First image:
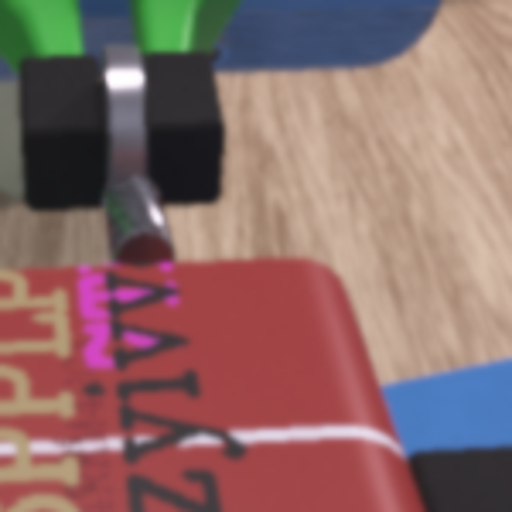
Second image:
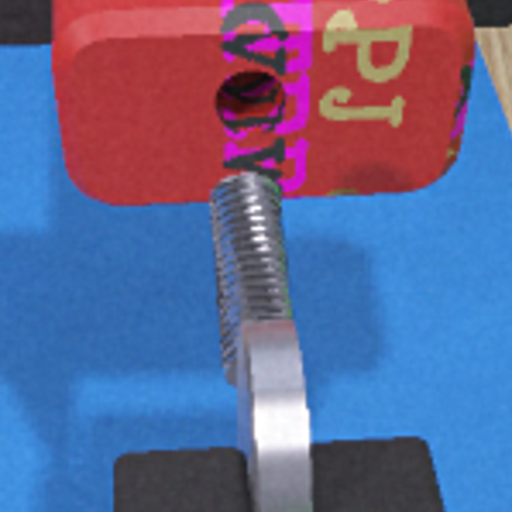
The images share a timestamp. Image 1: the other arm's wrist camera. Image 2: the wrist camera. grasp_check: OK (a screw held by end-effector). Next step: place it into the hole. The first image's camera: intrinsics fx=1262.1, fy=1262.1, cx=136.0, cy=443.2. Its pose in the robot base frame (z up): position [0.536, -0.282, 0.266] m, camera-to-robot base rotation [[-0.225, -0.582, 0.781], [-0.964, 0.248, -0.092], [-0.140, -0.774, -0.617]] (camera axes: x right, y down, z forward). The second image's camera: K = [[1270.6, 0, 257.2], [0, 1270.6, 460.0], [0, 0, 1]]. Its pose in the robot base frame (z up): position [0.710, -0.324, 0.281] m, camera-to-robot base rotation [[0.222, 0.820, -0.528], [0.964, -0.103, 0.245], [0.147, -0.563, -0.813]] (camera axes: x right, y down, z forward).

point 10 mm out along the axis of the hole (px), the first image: (131, 269)
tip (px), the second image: (245, 194)
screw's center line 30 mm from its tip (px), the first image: (122, 162)
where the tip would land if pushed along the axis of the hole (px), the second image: (235, 105)
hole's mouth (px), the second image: (250, 101)

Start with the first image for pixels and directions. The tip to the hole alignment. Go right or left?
left

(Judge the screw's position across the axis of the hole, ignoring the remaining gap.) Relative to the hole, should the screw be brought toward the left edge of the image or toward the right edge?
It should be brought toward the left edge.
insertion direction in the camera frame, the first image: [0.08, 0.67, -0.74]

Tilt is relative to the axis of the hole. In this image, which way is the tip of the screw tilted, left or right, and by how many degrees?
Right, 2 degrees

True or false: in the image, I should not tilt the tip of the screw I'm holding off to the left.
False
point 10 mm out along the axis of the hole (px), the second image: (259, 174)
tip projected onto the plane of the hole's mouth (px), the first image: (156, 339)
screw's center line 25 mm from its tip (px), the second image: (269, 468)
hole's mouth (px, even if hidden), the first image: (140, 336)

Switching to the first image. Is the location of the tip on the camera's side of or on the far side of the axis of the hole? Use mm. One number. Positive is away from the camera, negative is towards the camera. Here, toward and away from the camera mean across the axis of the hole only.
0.5
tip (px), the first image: (144, 260)

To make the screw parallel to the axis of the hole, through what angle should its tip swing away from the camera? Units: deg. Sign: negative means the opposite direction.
12

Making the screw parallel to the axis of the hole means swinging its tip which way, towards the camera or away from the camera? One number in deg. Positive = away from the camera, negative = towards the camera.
12
